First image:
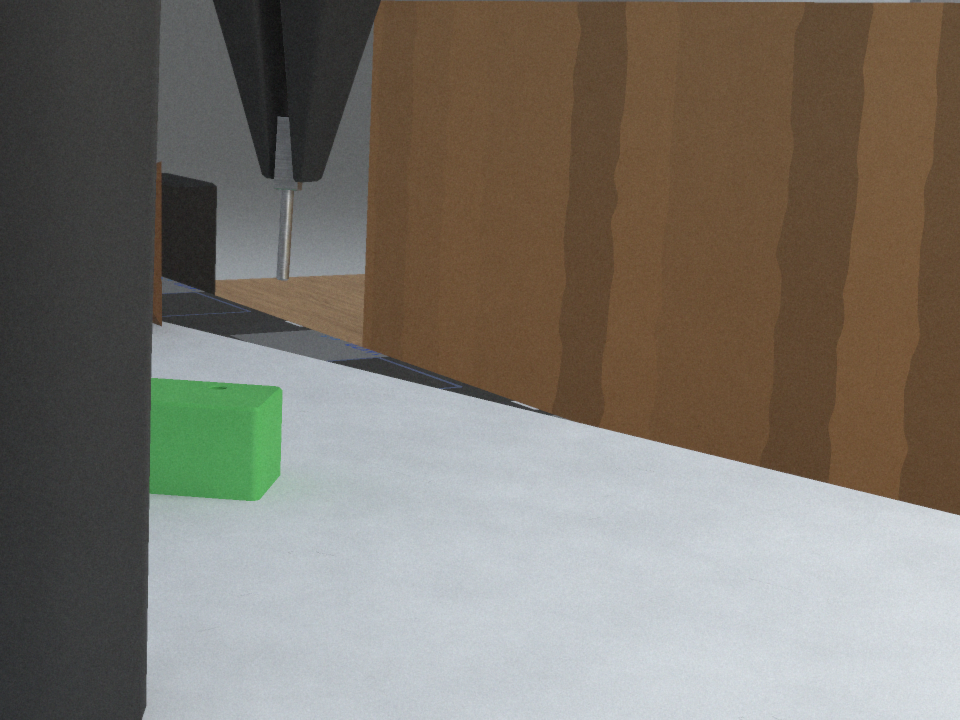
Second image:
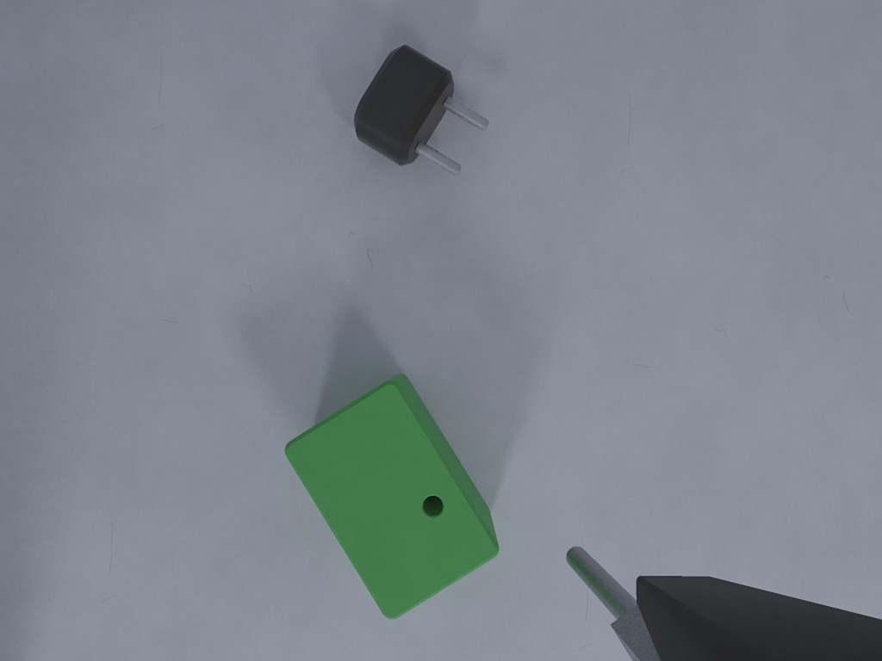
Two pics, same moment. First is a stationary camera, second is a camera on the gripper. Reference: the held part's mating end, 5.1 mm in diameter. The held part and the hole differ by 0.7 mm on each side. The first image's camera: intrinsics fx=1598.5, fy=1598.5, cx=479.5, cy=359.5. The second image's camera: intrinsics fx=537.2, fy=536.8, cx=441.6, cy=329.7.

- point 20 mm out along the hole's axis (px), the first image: (218, 337)
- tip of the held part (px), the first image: (282, 280)

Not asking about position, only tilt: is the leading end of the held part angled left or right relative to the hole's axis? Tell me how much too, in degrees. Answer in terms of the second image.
6° left

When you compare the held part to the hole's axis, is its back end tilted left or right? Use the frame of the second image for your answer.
right
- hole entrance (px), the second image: (432, 506)
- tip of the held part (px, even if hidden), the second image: (575, 556)
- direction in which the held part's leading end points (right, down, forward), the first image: [-0.07, 0.99, 0.08]

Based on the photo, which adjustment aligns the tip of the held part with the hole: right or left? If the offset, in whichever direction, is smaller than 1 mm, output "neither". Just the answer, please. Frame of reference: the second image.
left

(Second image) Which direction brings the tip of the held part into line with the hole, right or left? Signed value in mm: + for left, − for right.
34.1
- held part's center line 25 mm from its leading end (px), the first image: (286, 218)
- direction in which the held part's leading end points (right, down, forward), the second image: [-0.09, 0.07, 0.99]
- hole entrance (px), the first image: (217, 387)
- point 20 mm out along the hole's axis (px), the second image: (431, 528)
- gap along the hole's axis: 39.5 mm
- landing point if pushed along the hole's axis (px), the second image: (545, 505)
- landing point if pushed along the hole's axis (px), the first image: (280, 375)

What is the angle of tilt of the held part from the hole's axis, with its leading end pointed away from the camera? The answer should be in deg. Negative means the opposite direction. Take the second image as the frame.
1
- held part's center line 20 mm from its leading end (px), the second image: (608, 591)
